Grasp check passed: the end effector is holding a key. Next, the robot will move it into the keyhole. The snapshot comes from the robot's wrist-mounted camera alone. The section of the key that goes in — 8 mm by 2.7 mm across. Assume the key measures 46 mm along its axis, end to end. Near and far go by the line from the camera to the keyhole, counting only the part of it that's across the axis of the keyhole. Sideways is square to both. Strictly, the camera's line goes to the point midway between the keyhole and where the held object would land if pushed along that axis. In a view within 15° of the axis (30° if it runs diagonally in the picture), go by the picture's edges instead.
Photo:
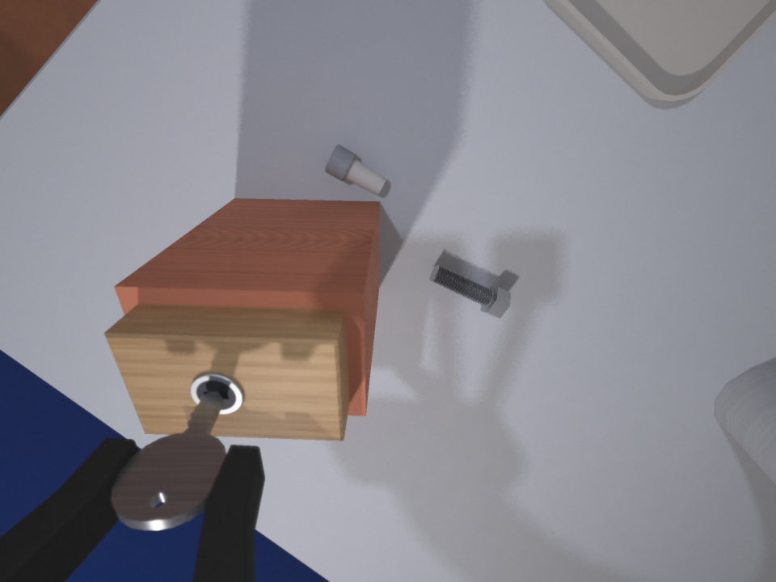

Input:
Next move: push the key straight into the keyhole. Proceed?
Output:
No. Tilt the key's rear end 3.0° to the left and 2.3° away from the viewer, pivoting on its tip. Move the key 0.8 mm to the right. Then guide it straight in.
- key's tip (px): (214, 394)
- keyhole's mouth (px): (216, 395)
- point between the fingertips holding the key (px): (187, 459)
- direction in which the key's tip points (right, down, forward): [-0.04, -0.48, 0.88]
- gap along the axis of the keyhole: 0.2 mm
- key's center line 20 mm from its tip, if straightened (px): (186, 441)
